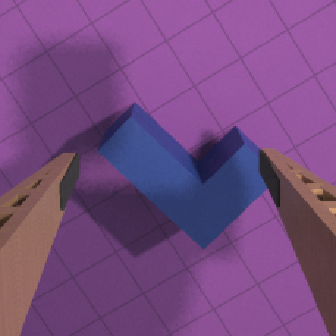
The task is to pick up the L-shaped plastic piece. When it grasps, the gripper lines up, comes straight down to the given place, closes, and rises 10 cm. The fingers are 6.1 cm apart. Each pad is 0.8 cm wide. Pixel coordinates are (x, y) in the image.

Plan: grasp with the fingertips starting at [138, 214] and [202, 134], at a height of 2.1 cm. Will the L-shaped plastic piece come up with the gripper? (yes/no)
yes
